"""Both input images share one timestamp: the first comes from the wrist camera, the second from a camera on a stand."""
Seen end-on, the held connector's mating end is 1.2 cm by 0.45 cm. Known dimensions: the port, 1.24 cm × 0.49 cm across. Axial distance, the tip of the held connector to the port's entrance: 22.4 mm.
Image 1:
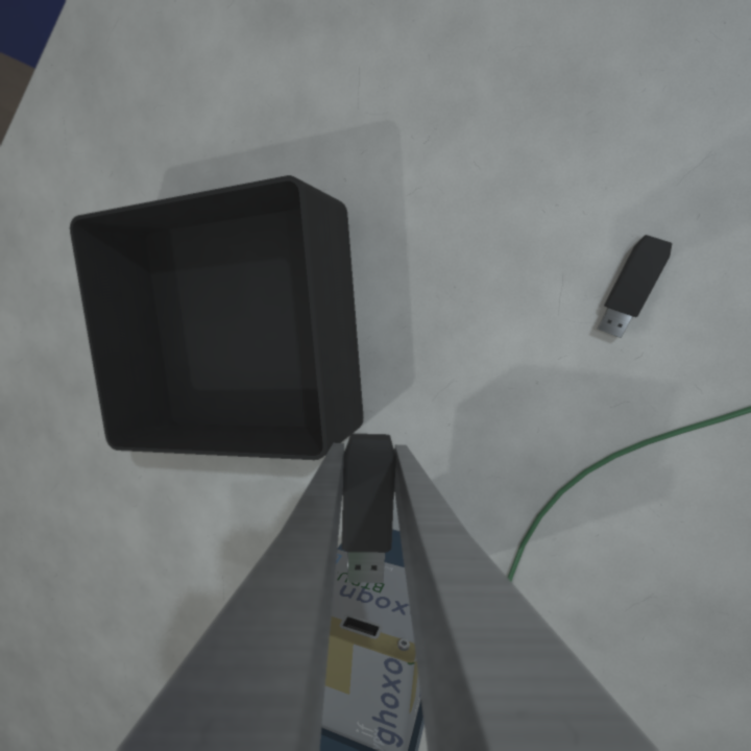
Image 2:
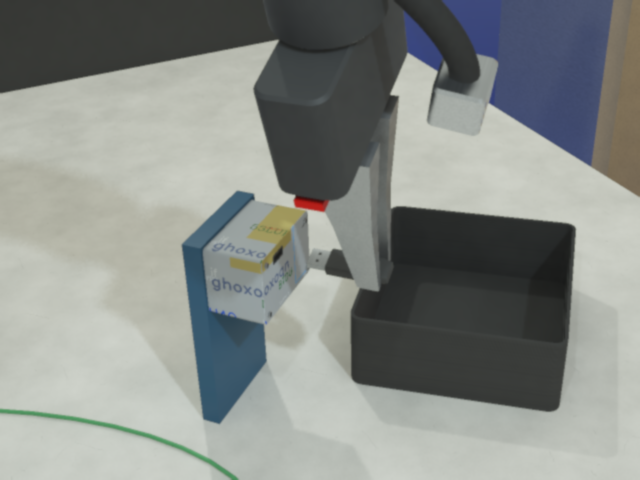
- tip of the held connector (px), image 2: (310, 257)
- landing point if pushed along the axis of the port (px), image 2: (276, 250)
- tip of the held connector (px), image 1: (365, 578)

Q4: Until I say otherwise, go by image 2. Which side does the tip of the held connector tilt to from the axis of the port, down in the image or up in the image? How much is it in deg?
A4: down, 1 degree
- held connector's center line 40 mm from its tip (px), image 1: (369, 465)
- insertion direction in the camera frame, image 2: [-0.92, -0.19, 0.35]
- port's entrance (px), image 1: (361, 626)

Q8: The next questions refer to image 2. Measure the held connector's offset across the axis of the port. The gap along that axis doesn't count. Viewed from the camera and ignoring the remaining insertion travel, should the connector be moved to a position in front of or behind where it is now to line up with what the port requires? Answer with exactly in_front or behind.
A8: behind

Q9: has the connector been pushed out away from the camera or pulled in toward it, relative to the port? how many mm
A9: pulled in toward the camera, 3.6 mm
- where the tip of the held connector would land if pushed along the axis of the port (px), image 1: (360, 636)
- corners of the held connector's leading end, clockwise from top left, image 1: (347, 574), (383, 574), (383, 583), (347, 583)
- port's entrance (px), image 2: (277, 255)
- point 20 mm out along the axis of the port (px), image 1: (365, 576)
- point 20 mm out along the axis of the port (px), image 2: (307, 261)
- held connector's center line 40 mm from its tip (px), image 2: (374, 269)

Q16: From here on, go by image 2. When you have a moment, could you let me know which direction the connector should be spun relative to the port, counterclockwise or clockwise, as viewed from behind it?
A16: Clockwise

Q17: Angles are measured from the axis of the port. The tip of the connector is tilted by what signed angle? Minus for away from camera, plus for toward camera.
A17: +2°

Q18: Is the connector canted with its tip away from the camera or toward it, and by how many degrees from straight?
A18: Tip toward the camera, 2°

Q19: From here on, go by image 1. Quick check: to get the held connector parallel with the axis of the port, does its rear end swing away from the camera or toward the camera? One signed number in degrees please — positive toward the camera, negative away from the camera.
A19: 1

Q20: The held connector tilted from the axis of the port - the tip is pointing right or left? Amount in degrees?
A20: right, 2 degrees
